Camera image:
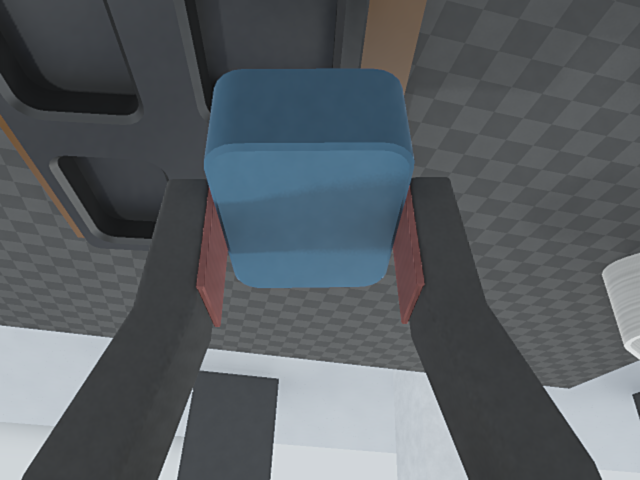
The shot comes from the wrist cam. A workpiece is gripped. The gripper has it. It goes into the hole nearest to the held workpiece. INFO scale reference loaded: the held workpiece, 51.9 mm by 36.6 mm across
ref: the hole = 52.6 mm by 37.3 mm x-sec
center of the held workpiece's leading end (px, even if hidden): (309, 159)
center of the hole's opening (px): (263, 56)
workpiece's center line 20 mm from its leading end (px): (310, 233)
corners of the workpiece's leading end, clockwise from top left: (214, 69), (401, 69), (373, 220), (246, 221)
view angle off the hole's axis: 38°
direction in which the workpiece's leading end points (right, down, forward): [-0.02, -0.85, 0.53]
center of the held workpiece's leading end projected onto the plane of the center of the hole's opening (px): (316, 63)
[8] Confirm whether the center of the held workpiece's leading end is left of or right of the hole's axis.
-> right
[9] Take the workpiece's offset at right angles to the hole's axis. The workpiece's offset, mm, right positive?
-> 14.1 mm
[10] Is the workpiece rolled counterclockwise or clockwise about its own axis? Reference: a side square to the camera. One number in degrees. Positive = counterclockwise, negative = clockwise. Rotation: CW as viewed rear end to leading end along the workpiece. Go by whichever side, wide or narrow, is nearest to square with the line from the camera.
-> 0
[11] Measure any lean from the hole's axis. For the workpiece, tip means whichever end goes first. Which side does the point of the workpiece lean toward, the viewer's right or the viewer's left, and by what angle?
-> The viewer's left, 3°
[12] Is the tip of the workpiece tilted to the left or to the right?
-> The tip is tilted to the left.
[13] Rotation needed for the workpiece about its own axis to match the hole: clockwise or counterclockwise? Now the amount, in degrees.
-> clockwise, 2°
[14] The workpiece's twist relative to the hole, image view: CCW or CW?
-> CCW
